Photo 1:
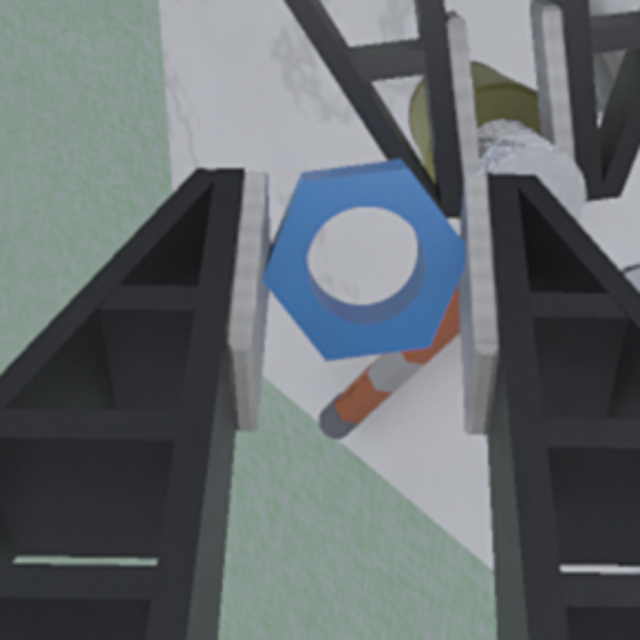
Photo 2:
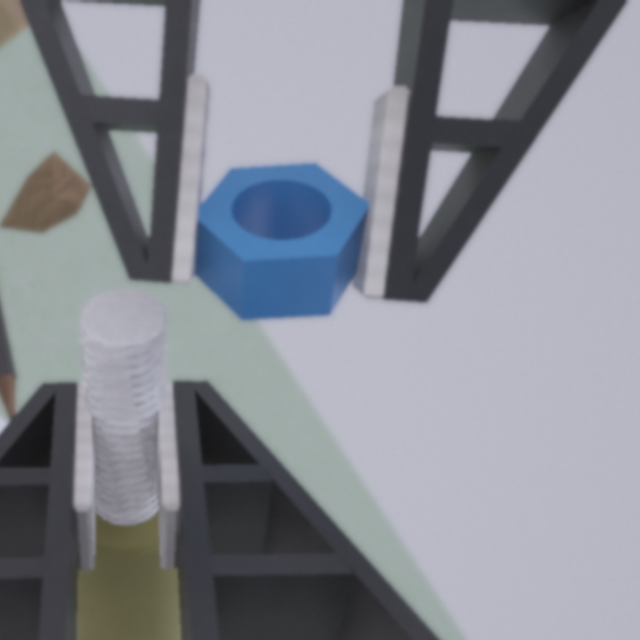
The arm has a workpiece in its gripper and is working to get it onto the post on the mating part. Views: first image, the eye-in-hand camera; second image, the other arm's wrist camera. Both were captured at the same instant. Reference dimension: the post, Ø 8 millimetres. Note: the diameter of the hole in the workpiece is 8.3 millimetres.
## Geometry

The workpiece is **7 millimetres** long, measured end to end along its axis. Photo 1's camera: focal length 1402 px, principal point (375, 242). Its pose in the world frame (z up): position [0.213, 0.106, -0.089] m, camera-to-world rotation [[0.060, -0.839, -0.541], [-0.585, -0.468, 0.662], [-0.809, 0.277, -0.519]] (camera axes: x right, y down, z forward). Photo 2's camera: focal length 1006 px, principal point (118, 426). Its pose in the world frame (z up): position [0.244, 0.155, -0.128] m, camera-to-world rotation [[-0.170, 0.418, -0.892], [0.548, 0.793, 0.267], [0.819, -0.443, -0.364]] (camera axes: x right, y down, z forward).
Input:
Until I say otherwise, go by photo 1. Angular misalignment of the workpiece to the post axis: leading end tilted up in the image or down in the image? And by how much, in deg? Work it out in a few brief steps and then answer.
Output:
Leading end at (361, 249)
10 mm back along its center line: (369, 274)
If it were straight, that would be at (361, 274)
The difference has a component of 0.6 px up in the image
At about 14.55 px/mm, that's 0.6 / 14.55 = 0.0 mm
Its back end leans asin(0.0 / 10) = 0° that way
=> 0 degrees
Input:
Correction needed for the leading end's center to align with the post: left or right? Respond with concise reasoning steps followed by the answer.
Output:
Leading end at (361, 249), post at (536, 197)
Gap along the axis ≈ 3.2 mm
Pushed straight on, it lands at (362, 243)
Its miss has a component of 174.0 px left
Scale that way ≈ 13.05 px/mm
Offset = 174.0 / 13.05 = 13.3 mm
=> Right
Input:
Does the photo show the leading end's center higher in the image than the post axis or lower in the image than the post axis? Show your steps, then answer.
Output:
Leading end at (361, 249), post at (536, 197)
Gap along the axis ≈ 3.2 mm
Pushed straight on, it lands at (362, 243)
Its miss has a component of 45.9 px down in the image
Scale that way ≈ 12.92 px/mm
Offset = 45.9 / 12.92 = 3.6 mm
=> Lower
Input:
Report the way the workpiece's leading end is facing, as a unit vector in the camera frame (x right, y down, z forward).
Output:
[-0.06, -0.16, 0.99]
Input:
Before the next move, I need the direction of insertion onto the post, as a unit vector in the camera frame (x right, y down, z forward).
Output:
[0.00, -0.16, 0.99]
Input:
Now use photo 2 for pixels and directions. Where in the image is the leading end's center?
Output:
(277, 272)
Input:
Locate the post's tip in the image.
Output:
(123, 315)
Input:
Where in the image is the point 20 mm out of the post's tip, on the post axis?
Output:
(120, 116)
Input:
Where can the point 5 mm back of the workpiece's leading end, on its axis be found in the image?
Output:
(280, 226)
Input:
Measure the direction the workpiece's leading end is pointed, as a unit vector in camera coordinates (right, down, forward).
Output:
[0.07, 0.66, 0.75]
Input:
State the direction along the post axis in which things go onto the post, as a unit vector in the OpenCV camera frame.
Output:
[0.01, 0.66, 0.75]
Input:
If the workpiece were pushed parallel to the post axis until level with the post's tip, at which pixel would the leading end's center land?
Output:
(273, 298)
